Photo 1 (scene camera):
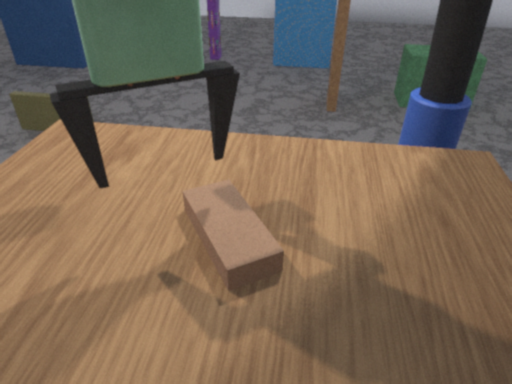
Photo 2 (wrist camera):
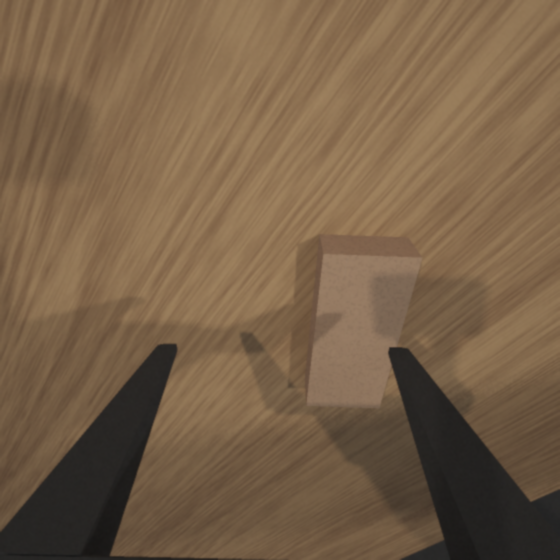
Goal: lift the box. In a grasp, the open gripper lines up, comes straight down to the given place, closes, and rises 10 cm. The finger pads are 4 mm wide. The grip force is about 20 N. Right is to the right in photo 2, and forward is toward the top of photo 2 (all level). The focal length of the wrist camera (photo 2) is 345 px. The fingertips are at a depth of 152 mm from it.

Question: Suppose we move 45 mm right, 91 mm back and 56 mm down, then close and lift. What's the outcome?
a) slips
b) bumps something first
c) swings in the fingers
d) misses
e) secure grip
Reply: e

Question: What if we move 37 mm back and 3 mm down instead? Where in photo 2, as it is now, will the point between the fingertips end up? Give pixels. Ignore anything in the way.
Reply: (282, 398)

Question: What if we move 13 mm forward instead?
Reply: (282, 325)
